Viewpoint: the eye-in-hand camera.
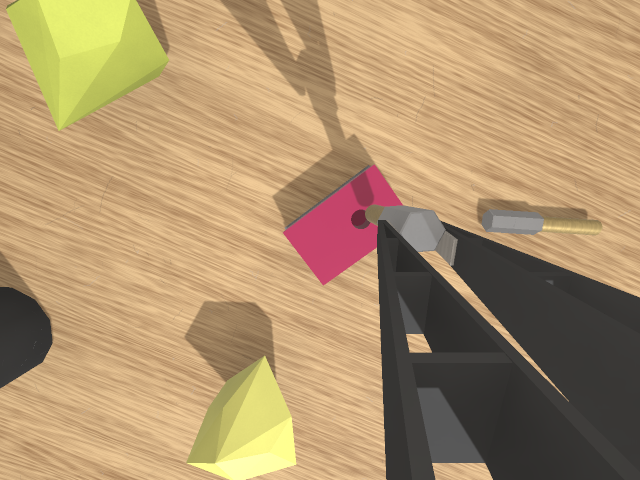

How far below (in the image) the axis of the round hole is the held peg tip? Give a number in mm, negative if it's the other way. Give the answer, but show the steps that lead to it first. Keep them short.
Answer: Tip at (373, 213), round hole at (361, 219)
Gap along the axis ≈ 9.3 mm
Pushed straight in, it lands at (371, 212)
Its miss has a component of 6.9 px up in the image
Scale that way ≈ 1.61 px/mm
Offset = 6.9 / 1.61 = 4.3 mm
Answer: -4.3

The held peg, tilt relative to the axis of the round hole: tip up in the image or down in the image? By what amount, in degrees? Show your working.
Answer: Tip at (373, 213)
50 mm back along its center line: (399, 223)
If it were straight, that would be at (395, 222)
The difference has a component of 0.9 px down in the image
At about 2.39 px/mm, that's 0.9 / 2.39 = 0.4 mm
Its back end leans asin(0.4 / 50) = 0° that way
Answer: 0°
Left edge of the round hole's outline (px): (351, 219)
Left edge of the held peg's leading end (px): (366, 213)
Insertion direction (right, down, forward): [0.01, -0.15, 0.99]
